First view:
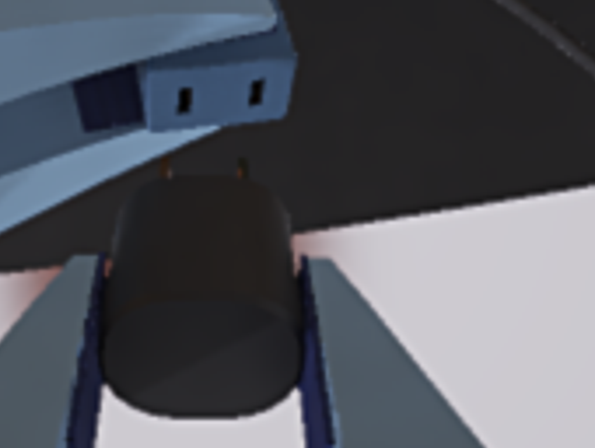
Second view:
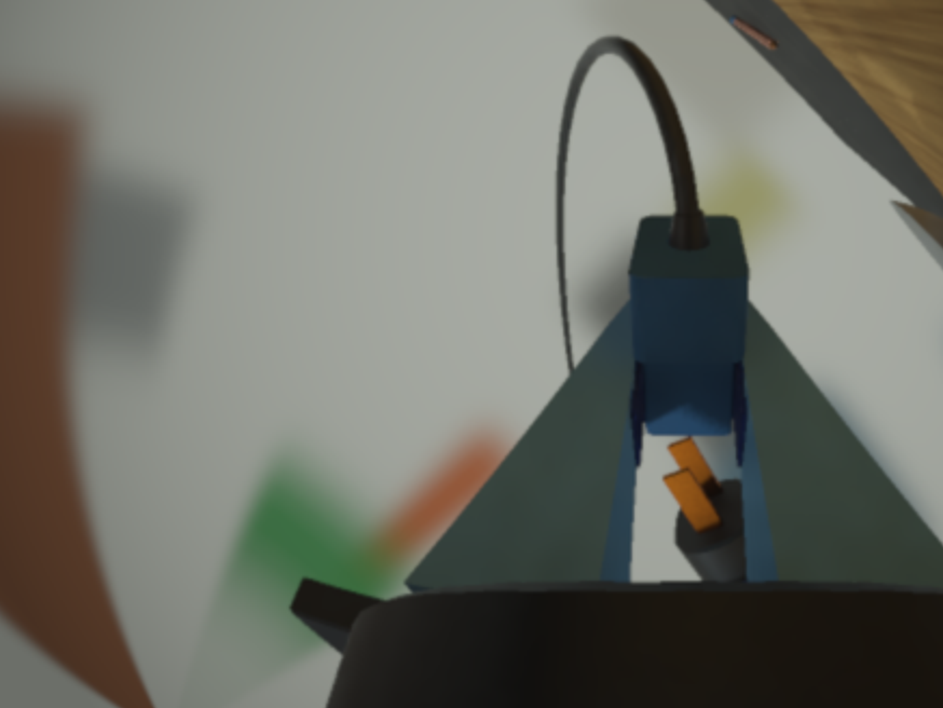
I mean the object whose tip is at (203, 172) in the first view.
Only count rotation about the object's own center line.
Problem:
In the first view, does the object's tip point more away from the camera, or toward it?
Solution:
Away

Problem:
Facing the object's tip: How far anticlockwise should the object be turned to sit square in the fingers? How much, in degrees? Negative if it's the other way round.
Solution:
0
